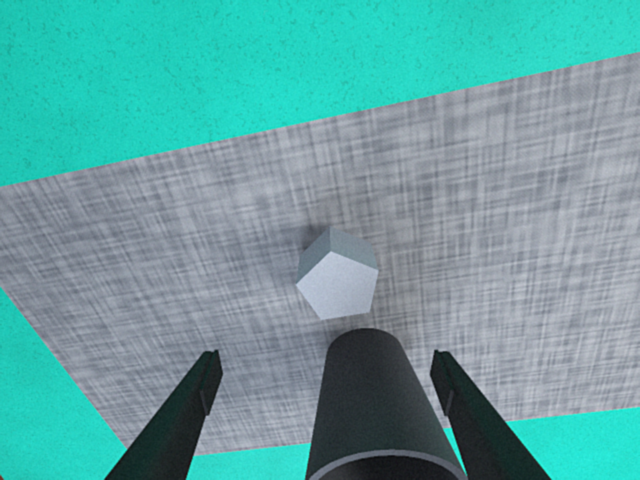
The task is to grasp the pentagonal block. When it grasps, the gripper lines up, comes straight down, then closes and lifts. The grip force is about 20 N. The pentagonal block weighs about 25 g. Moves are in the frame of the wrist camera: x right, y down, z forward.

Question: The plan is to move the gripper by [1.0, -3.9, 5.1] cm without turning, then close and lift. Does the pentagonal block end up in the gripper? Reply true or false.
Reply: true

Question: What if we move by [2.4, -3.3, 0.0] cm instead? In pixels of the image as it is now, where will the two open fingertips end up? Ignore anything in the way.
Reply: [289, 270] and [500, 270]

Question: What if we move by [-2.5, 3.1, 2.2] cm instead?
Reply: [178, 413] and [353, 414]
